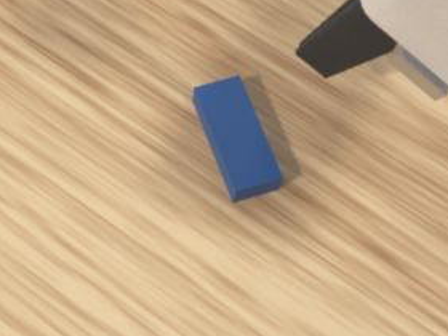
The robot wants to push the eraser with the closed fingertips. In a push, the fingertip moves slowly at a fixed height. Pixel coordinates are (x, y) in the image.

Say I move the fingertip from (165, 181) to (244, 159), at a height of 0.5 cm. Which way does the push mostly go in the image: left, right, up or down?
right

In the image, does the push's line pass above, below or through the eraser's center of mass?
Below it

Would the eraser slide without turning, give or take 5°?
No
